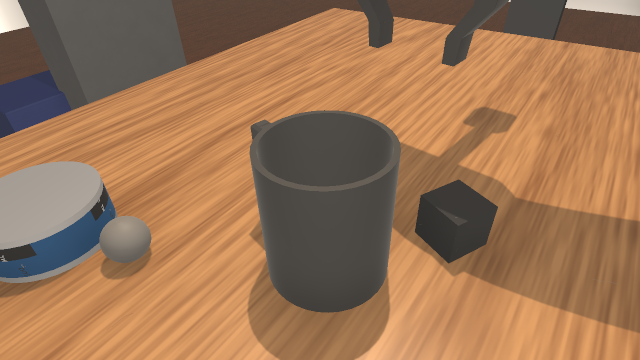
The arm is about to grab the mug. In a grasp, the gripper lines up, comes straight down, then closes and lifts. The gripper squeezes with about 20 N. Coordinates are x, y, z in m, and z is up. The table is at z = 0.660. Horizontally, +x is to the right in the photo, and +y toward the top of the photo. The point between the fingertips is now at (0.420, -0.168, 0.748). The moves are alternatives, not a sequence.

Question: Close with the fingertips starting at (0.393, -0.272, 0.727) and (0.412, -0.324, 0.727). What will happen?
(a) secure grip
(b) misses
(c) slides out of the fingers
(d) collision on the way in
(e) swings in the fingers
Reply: b

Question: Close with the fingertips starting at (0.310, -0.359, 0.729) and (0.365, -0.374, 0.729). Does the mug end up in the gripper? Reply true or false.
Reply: false

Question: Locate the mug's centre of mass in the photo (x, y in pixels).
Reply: (319, 212)
